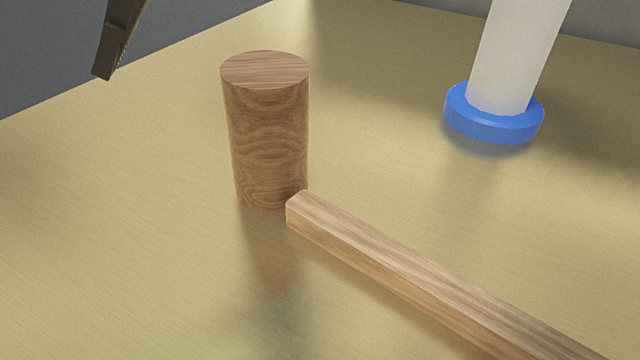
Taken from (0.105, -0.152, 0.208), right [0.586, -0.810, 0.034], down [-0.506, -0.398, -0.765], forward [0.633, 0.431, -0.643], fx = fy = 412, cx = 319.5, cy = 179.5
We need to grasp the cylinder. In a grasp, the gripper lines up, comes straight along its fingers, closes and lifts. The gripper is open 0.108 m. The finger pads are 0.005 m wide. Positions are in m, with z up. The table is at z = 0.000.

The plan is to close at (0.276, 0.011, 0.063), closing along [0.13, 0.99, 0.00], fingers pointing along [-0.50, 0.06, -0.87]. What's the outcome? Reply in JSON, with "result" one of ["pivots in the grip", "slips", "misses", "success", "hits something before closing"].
{"result": "success"}
